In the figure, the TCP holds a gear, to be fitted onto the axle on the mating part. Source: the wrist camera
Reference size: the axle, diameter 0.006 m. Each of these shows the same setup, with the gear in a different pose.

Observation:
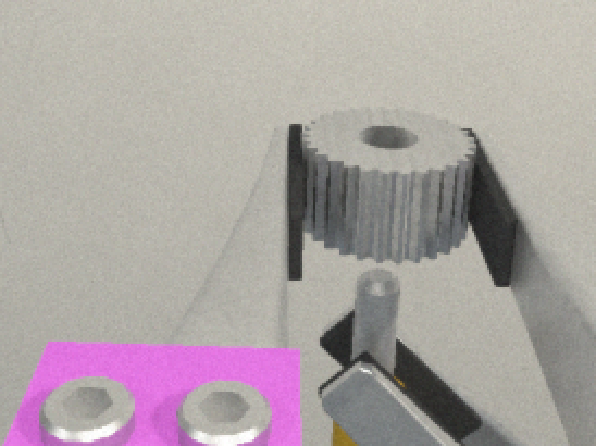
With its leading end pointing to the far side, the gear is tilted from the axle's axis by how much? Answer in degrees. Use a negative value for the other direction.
0
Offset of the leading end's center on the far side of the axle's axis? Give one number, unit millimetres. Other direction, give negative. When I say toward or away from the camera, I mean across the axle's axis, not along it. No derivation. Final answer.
0.0
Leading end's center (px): (382, 220)
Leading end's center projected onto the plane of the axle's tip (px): (378, 275)
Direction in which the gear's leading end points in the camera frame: [-0.02, 0.95, 0.31]

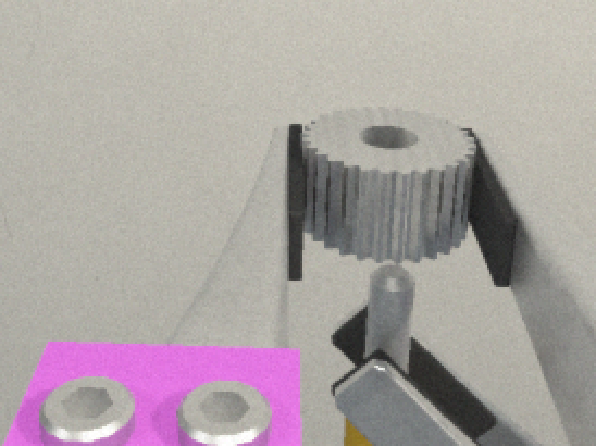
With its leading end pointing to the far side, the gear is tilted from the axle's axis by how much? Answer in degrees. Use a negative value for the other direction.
0
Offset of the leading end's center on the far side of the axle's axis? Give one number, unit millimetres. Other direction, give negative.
1.7
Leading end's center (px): (382, 220)
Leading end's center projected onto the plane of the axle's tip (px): (379, 262)
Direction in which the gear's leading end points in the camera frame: [-0.02, 0.95, 0.31]
